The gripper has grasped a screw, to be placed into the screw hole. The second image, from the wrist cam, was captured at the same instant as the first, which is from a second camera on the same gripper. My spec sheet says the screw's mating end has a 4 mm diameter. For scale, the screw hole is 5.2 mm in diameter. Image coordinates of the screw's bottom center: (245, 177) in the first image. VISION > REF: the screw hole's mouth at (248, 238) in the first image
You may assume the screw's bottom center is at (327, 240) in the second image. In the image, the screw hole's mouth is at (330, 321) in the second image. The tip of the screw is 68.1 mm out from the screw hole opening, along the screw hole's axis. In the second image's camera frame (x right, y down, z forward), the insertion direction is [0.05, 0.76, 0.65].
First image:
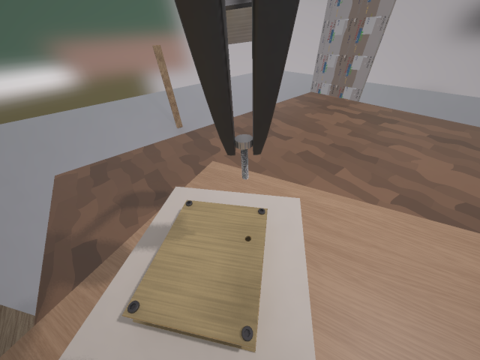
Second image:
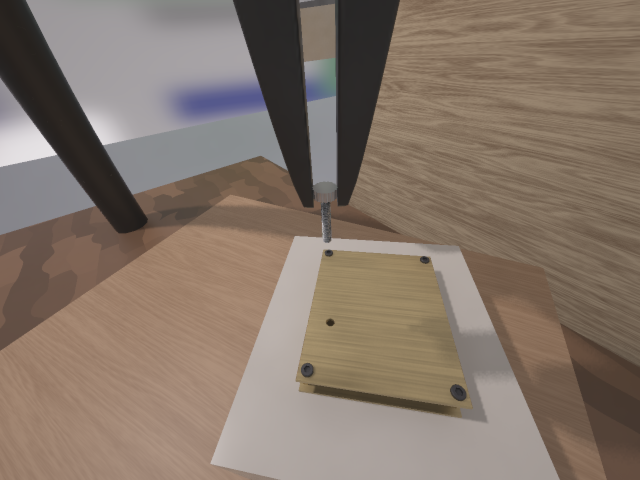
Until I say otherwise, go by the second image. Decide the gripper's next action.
It's lined up and straight, so guide it straight in.
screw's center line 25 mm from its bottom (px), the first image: (243, 140)
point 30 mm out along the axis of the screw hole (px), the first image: (247, 216)
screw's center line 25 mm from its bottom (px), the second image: (325, 190)
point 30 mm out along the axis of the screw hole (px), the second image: (329, 293)
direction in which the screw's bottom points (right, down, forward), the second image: [0.05, 0.76, 0.65]
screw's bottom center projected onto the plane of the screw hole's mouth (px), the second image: (330, 321)
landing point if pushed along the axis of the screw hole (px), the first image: (247, 238)

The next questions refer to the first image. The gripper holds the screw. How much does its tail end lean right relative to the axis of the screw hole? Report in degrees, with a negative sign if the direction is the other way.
0
